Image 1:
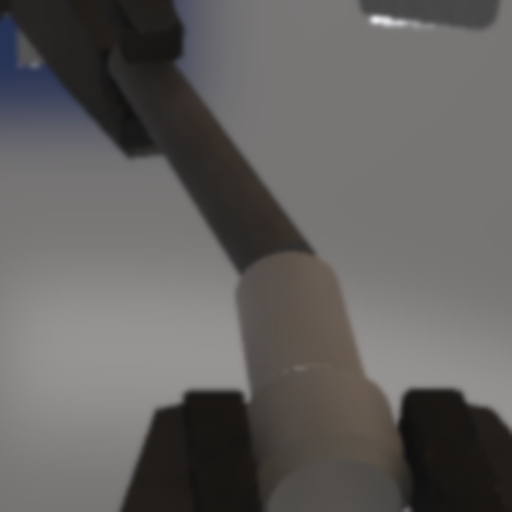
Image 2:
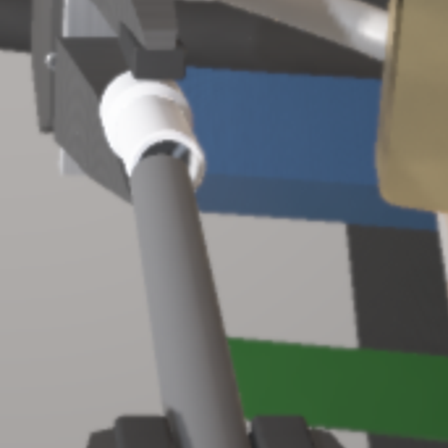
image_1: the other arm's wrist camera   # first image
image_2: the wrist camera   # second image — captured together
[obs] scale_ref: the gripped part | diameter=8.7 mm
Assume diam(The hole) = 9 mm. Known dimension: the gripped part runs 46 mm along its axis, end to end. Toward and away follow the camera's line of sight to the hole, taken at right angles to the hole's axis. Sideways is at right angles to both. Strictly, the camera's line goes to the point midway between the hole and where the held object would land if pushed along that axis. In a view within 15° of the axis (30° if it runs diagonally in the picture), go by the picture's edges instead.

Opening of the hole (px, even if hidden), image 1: x=286, y=290
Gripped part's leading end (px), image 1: x=284, y=275
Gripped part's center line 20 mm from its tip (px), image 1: x=208, y=164
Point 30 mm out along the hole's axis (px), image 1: x=248, y=116
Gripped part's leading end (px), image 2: x=159, y=177
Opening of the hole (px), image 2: x=167, y=168
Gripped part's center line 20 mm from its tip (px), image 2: x=181, y=297
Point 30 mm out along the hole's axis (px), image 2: x=215, y=285
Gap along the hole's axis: 4 mm
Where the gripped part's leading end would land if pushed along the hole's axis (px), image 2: x=155, y=164
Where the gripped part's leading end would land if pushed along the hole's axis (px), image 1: x=291, y=304

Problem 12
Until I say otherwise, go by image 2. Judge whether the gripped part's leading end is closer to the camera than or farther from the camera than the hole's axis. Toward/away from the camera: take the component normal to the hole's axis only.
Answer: Closer

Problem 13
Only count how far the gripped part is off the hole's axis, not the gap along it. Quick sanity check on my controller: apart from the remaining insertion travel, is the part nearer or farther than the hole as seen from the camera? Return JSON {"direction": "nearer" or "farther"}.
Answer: {"direction": "nearer"}

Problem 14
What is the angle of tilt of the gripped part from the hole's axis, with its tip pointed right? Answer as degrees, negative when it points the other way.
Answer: 8

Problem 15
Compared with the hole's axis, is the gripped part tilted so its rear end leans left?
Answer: Yes

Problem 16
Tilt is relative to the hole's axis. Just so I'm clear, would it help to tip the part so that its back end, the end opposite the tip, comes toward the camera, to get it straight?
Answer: Yes

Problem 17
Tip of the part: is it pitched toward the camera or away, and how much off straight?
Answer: Toward, 17°

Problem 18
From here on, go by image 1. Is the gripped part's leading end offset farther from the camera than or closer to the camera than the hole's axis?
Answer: Farther

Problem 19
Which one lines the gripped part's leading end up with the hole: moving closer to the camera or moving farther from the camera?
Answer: Closer
